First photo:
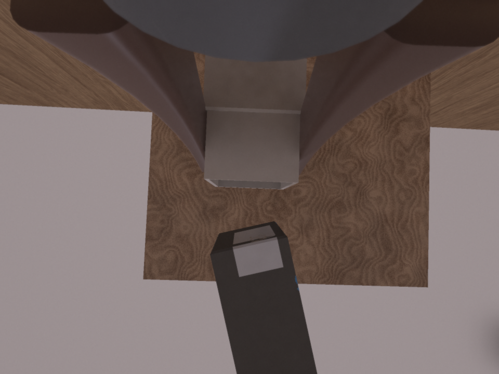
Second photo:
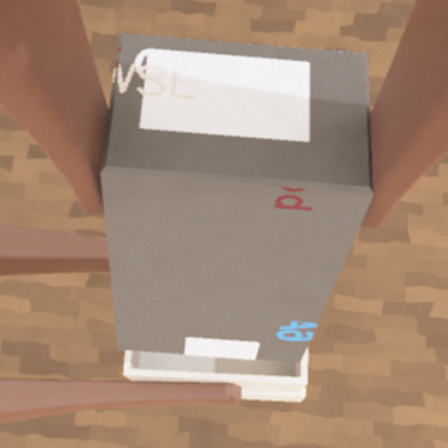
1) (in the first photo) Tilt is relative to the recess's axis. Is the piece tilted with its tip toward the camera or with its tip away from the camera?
It's tilted 5.0° with its tip toward the camera.
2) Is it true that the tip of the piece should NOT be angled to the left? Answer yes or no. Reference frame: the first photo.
yes
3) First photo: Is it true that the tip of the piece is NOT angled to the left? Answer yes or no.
no
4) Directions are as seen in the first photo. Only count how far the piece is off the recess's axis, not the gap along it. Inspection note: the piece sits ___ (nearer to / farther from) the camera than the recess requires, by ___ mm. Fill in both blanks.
Nearer to, 0.8 mm
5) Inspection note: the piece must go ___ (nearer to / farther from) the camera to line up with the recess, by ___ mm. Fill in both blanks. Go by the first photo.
Farther from, 0.8 mm
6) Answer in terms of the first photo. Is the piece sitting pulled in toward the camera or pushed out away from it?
Pulled in toward the camera, 0.8 mm.
